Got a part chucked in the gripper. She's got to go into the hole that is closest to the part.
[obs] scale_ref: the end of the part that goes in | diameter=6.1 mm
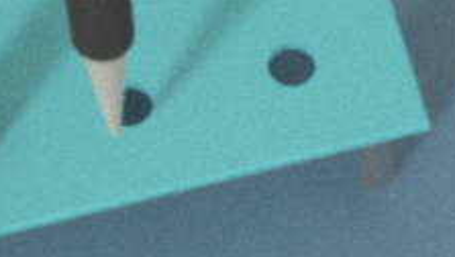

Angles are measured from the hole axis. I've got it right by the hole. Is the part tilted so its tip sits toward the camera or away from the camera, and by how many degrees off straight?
Tip toward the camera, 2°

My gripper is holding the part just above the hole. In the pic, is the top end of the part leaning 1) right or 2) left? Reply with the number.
1

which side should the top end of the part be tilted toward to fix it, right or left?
left

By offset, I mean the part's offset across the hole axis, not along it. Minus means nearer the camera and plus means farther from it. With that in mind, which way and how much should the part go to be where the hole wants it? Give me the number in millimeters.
+6.9 mm

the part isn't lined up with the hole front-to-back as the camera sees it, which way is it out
forward, toward the camera

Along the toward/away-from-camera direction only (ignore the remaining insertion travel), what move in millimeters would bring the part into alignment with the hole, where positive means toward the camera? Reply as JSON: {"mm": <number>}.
{"mm": -6.9}

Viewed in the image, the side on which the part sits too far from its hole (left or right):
Left
